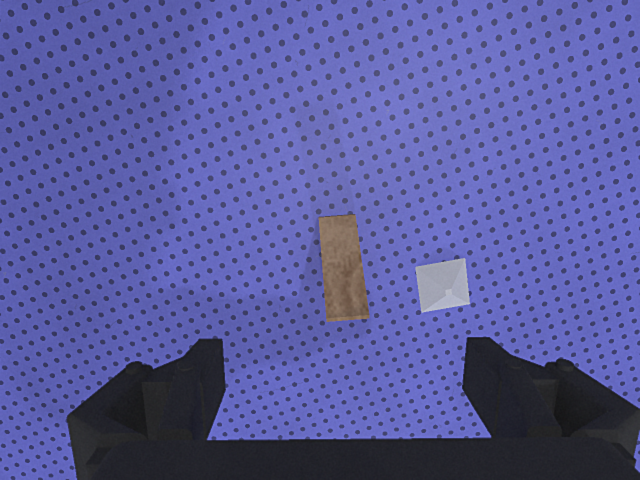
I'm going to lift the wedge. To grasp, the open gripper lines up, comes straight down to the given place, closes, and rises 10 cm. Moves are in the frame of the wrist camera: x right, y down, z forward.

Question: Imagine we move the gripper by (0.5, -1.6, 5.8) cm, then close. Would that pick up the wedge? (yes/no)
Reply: no

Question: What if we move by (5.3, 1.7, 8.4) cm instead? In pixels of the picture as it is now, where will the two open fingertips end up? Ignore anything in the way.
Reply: (355, 349) and (505, 348)

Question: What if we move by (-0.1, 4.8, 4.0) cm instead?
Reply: (242, 445) and (430, 443)

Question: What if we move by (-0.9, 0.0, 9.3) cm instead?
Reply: (247, 316) and (392, 315)

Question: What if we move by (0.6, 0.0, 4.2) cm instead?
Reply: (260, 336) and (445, 335)

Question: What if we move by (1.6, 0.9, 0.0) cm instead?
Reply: (270, 391) and (510, 389)

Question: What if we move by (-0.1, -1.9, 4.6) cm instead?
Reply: (245, 293) and (427, 292)
